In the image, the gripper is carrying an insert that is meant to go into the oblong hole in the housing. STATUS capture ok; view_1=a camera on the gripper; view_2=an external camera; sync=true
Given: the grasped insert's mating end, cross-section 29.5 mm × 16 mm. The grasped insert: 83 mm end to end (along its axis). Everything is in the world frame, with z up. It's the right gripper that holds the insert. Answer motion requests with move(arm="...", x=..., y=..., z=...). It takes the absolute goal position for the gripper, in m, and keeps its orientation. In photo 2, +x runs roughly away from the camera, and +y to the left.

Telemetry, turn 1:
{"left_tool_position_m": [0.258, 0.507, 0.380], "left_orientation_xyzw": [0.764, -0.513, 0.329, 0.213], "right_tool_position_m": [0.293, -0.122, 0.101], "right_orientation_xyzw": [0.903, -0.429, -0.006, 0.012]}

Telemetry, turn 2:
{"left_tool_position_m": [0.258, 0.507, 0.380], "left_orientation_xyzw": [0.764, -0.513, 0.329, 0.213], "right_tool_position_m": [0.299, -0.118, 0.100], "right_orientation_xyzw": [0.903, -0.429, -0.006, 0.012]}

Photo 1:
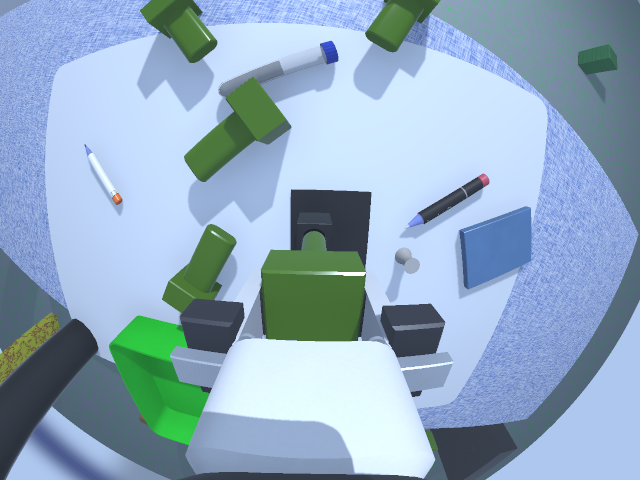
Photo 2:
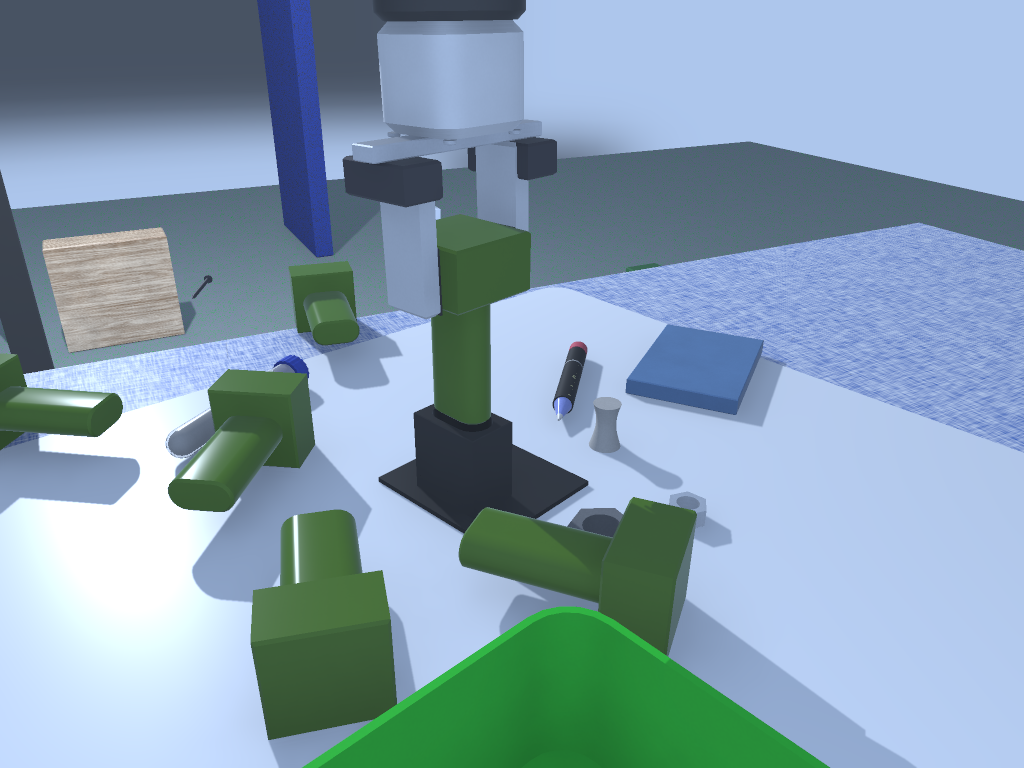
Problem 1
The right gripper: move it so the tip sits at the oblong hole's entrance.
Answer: move(arm="right", x=0.299, y=-0.118, z=0.098)
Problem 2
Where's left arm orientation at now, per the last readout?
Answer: [0.764, -0.513, 0.329, 0.213]
